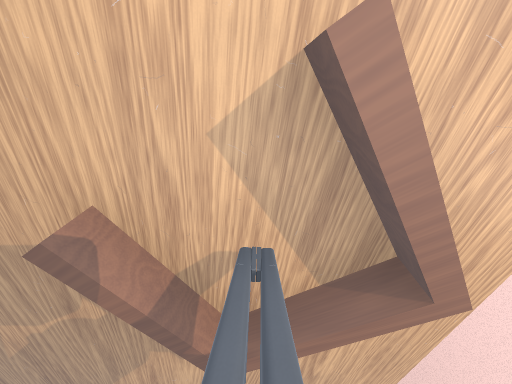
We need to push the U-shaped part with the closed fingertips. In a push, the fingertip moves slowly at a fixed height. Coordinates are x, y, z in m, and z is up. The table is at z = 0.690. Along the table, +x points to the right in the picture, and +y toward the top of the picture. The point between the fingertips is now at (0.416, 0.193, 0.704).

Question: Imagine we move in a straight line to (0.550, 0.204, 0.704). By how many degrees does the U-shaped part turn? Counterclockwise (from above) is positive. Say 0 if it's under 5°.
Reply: -9

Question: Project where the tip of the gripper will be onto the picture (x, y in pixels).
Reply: (509, 242)

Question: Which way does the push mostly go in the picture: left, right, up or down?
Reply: right

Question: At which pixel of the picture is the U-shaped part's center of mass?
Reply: (278, 281)

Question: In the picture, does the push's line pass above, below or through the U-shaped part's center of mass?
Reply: Above it
